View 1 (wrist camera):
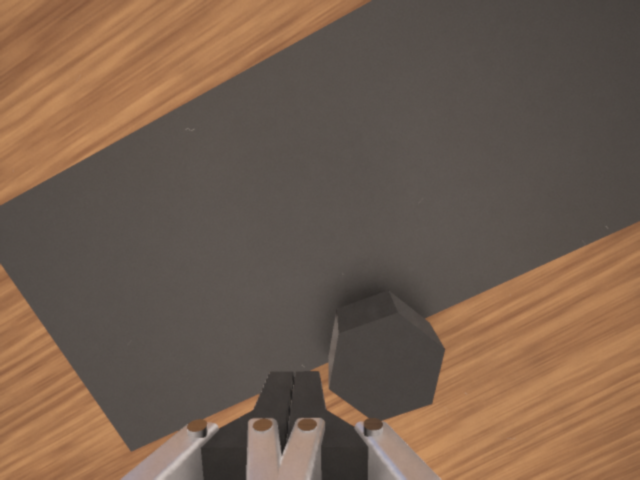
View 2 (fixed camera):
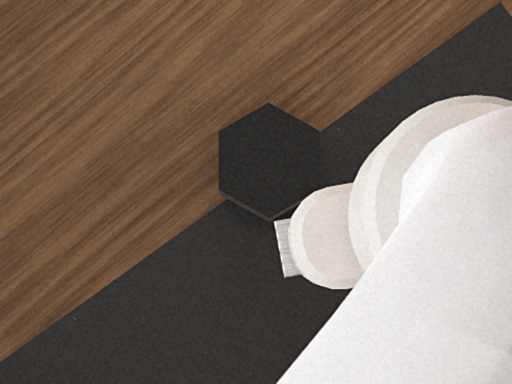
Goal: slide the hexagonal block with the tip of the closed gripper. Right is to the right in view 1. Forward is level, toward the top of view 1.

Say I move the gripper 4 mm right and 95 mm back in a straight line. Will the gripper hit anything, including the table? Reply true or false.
false
